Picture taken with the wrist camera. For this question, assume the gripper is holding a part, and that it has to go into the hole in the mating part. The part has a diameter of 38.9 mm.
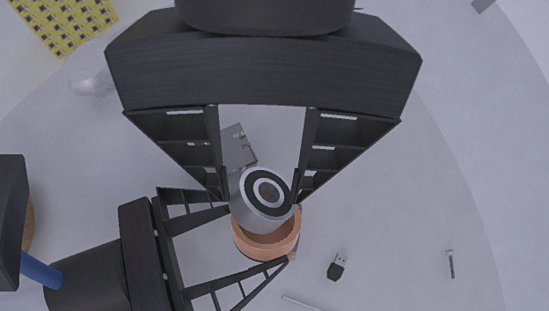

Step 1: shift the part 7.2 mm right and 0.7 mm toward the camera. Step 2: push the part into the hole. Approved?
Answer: No. Tilt the part's back end 25° left, pivoting on its leading end. Then make that move, and guide it straight in.
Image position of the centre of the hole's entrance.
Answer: [266, 217]
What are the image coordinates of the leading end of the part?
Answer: [256, 206]
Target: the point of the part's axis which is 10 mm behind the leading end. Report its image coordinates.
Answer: [263, 199]
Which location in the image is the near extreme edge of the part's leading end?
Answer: [254, 233]
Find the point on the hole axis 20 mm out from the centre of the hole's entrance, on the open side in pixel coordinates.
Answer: [267, 200]
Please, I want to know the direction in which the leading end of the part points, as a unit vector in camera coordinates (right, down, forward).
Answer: [-0.42, 0.47, 0.78]
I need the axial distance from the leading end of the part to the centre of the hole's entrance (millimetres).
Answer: 11.1
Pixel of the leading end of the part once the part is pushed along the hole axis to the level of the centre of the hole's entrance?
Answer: [256, 215]
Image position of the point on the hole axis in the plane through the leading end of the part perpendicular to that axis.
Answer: [267, 208]
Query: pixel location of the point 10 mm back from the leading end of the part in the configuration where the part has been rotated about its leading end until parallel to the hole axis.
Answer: [256, 198]
